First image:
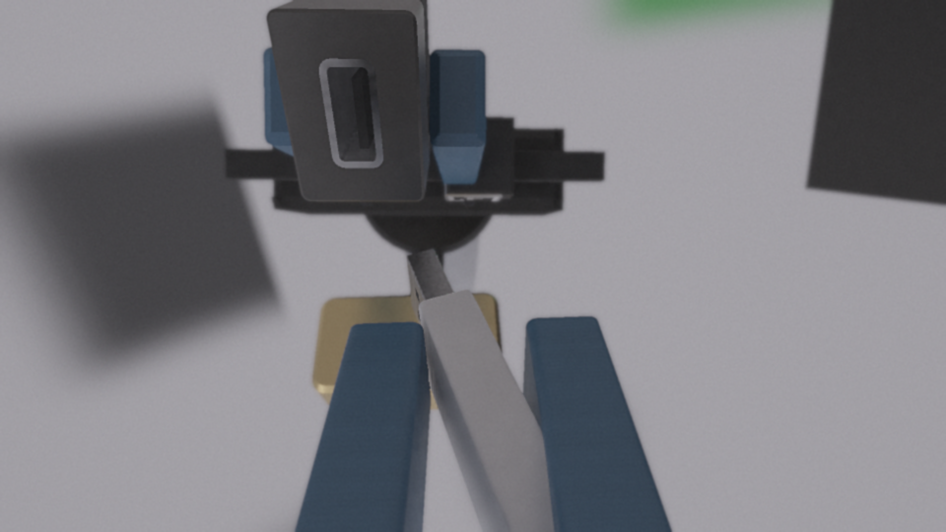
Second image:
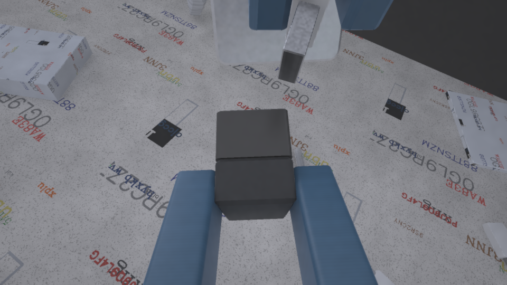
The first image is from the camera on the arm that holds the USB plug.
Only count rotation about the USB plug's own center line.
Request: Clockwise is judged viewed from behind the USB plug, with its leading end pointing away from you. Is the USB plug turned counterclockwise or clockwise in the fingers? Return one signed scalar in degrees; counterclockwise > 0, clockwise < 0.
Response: -1.9

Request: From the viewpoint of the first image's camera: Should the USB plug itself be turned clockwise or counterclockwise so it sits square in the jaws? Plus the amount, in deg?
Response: counterclockwise, 1.9°

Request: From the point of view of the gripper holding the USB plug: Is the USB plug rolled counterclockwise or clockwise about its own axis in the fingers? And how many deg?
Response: clockwise, 1.9°
